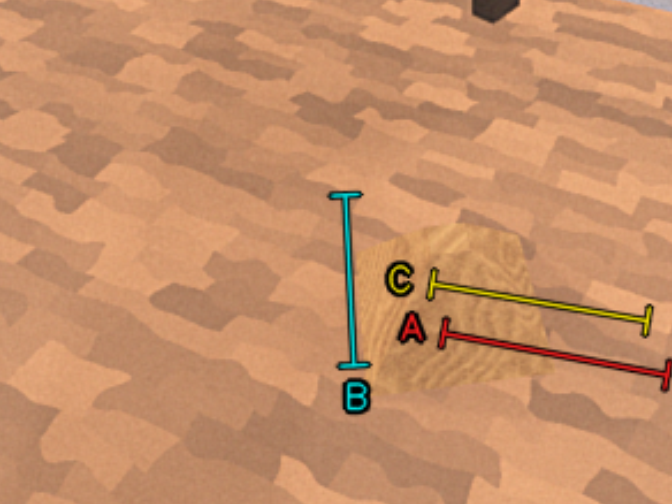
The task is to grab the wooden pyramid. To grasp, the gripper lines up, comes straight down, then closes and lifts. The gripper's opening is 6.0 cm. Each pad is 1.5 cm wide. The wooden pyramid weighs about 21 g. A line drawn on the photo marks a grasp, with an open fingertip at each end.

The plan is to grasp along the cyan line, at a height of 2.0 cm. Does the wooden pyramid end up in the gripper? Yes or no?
No
